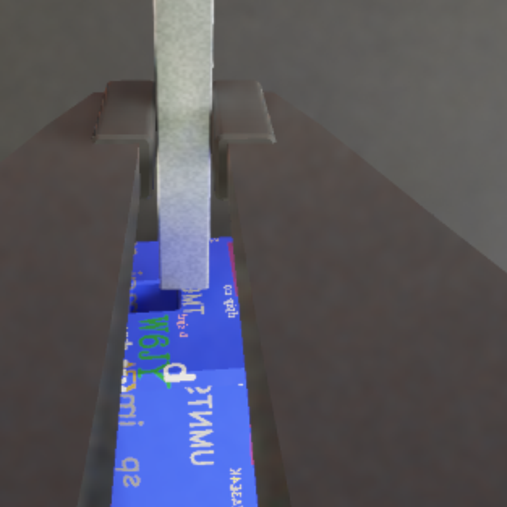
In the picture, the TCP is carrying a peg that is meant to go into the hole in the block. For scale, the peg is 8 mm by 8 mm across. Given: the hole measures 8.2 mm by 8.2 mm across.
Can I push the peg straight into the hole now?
Not yet. Swing the peg's tail end 17° away from the viewer, pivoting on its tip. Twist it 2° anticlockwise, as seen from its tail end. Shift the peg 5.2 mm to the left and 1.5 mm toward the viewer. Then slide it straight in.
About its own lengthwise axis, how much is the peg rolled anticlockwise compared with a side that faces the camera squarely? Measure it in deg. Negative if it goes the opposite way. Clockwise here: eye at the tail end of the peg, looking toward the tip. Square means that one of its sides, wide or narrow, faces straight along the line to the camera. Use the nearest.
0
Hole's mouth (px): (153, 295)
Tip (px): (183, 270)
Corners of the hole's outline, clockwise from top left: (129, 283), (177, 280), (179, 308), (128, 311)
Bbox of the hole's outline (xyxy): [128, 280, 179, 311]
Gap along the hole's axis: 3.4 mm
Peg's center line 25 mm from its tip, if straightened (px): (177, 129)
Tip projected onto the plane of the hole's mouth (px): (184, 288)
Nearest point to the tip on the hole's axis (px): (152, 277)
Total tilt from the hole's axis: 17°
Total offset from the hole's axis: 5.4 mm
